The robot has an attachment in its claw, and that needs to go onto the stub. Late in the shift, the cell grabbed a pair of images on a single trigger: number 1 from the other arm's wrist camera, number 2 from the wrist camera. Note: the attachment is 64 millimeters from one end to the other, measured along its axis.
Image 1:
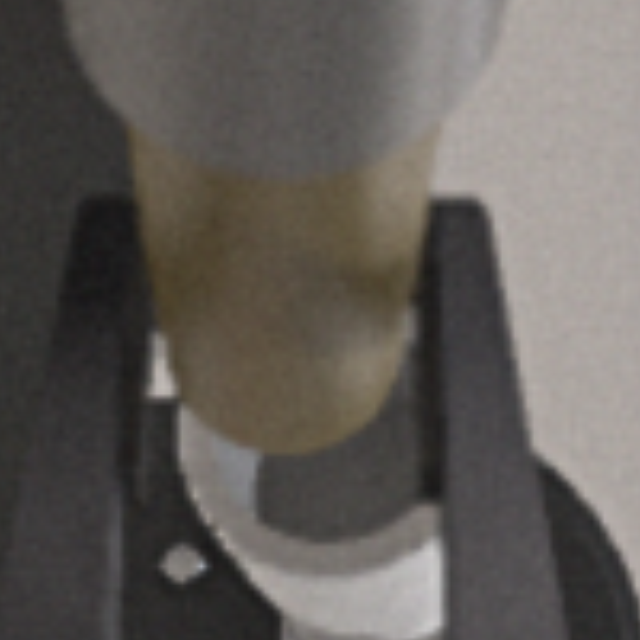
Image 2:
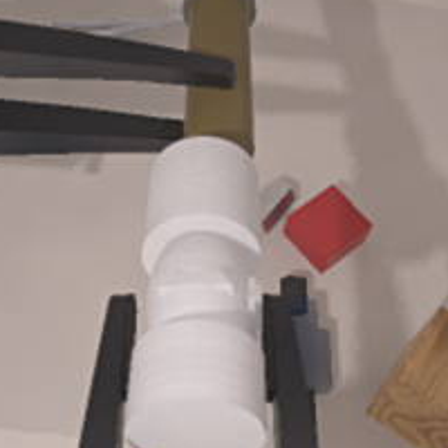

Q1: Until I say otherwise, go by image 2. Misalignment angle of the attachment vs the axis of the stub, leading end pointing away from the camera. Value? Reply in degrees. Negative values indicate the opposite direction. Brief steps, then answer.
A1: If it were straight, the attachment would be seen about 48° from end-on
It's seen about 40° from end-on
Its back end leans 48 - 40 = 8° towards the camera, so its leading end points away from the camera
Answer: 8
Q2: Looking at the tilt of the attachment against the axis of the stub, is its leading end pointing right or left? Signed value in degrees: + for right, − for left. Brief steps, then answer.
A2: Leading end at (204, 178)
50 mm back along its center line: (197, 367)
If it were straight, that would be at (199, 387)
The difference has a component of 1.5 px left
At about 5.68 px/mm, that's 1.5 / 5.68 = 0.3 mm
Its back end leans asin(0.3 / 50) = 0° that way
Answer: 0
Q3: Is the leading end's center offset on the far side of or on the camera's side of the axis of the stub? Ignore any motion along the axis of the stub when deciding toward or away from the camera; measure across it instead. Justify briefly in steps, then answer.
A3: Image 2: leading end at (204, 178), stub at (218, 149)
Image 1: leading end at (330, 426), stub at (282, 340)
Let g be the gap along the axis, d the offset away from image 2's camera, and s the offset to the right in image 2
s ≈ -3.1 mm
In image 2 it looks 6.4 mm out along the axis: 0.72 g + 0.7 d + 0.01 s = 6.4
In image 1 it looks 3.6 mm across the axis (right is positive): -1.0 d - 0.08 s = 3.6
Solving: g = 12.2 mm, d = -3.4 mm
Answer: camera's side
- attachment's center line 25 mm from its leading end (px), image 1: (364, 503)
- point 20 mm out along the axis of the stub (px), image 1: (281, 418)
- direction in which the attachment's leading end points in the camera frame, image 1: [-0.13, -0.31, -0.94]
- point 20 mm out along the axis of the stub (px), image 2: (218, 216)
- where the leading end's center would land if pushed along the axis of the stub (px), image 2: (205, 139)
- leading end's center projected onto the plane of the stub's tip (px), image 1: (334, 379)
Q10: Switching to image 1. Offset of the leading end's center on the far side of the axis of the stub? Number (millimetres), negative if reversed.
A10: -2.7
